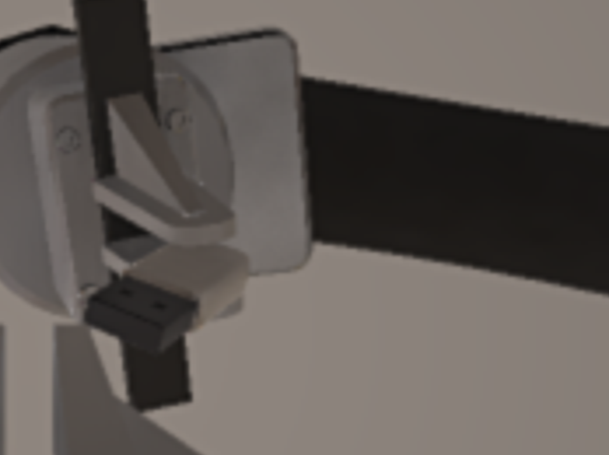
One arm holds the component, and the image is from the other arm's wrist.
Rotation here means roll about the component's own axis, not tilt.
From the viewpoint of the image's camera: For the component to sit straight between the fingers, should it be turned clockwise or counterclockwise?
Counterclockwise
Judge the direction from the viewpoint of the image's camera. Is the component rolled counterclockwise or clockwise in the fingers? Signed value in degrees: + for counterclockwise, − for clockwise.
-20
